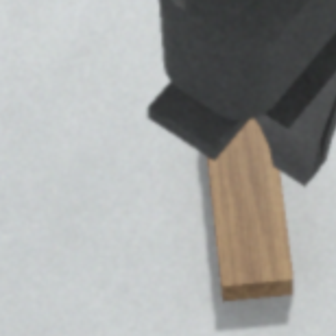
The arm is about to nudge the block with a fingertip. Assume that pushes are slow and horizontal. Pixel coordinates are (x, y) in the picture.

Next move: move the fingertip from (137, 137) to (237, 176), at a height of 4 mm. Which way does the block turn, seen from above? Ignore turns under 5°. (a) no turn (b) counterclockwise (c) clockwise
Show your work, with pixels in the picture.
In the picture, it goes mostly right.
The center of mass is at (247, 204).
The push's line passes above the center of mass.
Pushing right, above the center of mass, turns it clockwise.
Answer: c
